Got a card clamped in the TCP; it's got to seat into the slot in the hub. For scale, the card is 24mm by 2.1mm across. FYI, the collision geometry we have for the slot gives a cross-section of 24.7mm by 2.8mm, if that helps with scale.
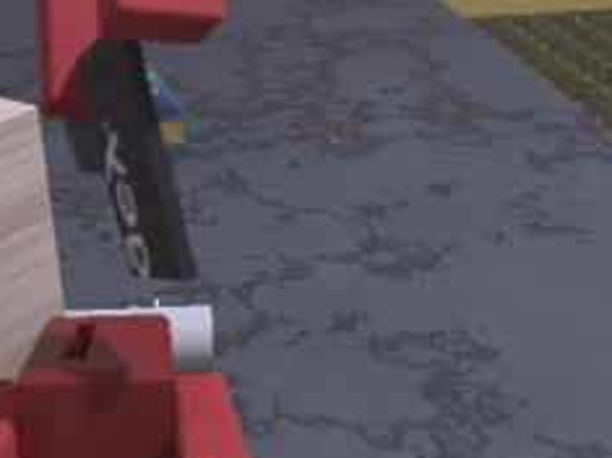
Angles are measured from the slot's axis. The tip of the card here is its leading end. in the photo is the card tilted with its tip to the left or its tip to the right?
right
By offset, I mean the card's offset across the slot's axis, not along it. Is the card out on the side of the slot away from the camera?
No
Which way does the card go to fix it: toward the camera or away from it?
Away from the camera, 15.5 mm.
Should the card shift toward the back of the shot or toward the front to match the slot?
Toward the back
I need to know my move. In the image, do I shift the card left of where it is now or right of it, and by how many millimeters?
Left of it, 12.0 mm
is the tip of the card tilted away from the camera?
no
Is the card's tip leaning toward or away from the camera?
It's leaning toward the camera.
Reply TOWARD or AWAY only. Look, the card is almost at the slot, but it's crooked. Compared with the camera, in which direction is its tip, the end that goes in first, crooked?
TOWARD
